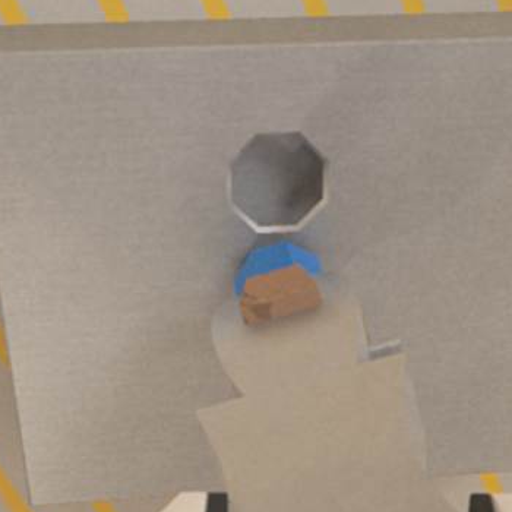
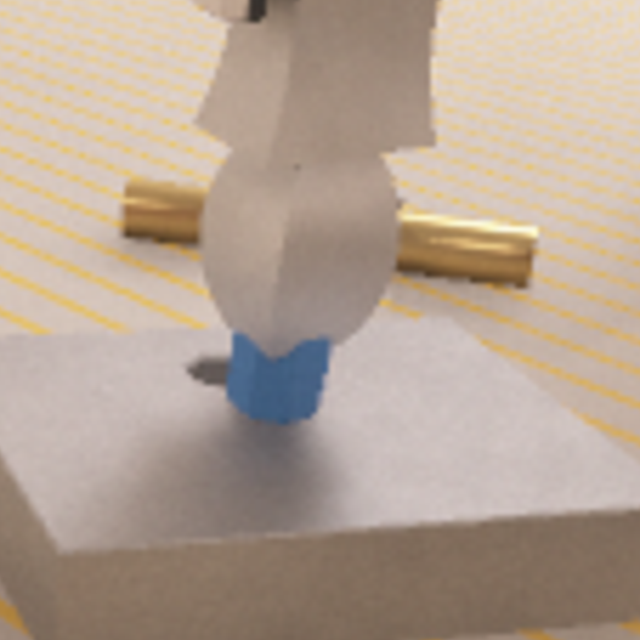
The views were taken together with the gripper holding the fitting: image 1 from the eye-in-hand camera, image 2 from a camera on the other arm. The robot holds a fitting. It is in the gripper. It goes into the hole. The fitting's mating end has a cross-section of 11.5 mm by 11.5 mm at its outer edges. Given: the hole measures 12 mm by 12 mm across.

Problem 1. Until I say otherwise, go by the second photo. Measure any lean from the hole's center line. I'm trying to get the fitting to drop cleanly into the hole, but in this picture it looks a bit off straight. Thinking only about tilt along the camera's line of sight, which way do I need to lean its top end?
Away from the camera
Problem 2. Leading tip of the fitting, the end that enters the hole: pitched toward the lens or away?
Away
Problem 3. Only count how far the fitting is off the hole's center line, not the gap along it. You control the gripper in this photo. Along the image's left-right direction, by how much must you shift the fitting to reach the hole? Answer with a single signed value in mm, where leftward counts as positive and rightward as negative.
+5 mm
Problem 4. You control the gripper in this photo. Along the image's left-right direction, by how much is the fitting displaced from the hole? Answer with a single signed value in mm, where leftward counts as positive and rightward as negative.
-5 mm
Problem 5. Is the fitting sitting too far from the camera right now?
No
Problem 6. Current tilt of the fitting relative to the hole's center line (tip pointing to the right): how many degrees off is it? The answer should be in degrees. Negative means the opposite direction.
-2
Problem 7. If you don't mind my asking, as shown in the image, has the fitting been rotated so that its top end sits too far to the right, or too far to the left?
Its top end sits 2° too far to the right.
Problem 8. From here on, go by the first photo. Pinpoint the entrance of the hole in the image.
(278, 183)
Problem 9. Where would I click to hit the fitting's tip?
(278, 278)
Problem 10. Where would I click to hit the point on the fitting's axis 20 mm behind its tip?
(298, 362)
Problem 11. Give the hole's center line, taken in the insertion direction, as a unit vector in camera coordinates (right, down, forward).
[-0.13, -0.54, 0.83]
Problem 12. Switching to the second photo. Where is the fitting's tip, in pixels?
(273, 402)
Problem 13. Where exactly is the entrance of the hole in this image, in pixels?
(237, 371)
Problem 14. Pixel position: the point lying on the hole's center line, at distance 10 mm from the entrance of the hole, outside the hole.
(244, 295)
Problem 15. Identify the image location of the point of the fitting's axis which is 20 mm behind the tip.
(297, 248)
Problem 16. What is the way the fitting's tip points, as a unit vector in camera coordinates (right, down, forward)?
[-0.10, 0.78, 0.61]
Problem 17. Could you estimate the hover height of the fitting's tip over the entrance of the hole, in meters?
0.001 m
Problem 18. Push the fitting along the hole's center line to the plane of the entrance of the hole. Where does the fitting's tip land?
(272, 408)
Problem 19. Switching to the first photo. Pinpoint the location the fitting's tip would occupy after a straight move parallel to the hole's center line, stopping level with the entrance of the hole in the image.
(278, 276)
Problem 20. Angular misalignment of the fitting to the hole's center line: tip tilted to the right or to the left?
right
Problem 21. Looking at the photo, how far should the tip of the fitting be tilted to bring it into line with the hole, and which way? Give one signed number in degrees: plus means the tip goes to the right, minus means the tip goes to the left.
-2°
